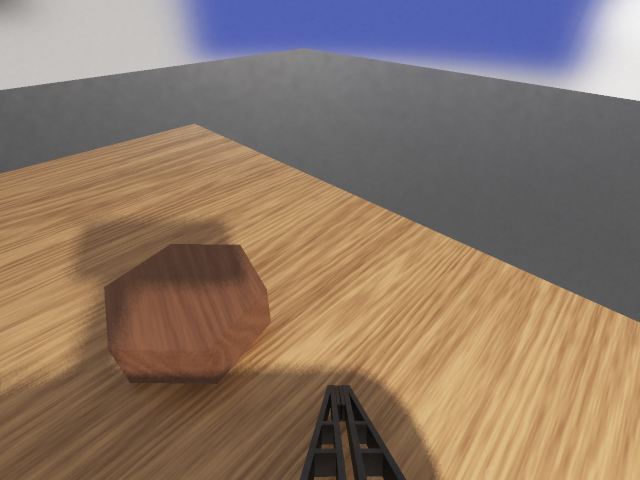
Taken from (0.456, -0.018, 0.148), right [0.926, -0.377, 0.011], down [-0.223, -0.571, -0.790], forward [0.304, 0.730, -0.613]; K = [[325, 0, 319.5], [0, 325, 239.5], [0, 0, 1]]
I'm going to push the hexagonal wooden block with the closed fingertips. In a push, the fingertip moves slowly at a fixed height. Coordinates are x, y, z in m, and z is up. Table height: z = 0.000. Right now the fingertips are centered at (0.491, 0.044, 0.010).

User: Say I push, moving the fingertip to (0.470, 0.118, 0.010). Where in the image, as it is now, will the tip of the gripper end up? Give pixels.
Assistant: (251, 289)

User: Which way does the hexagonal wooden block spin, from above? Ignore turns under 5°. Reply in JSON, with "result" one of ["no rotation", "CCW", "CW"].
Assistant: {"result": "CCW"}

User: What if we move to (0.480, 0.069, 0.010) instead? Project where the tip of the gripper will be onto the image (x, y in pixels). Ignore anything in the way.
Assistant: (295, 353)

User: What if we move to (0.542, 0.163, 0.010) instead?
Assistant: (333, 222)

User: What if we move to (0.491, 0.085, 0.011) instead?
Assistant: (305, 319)
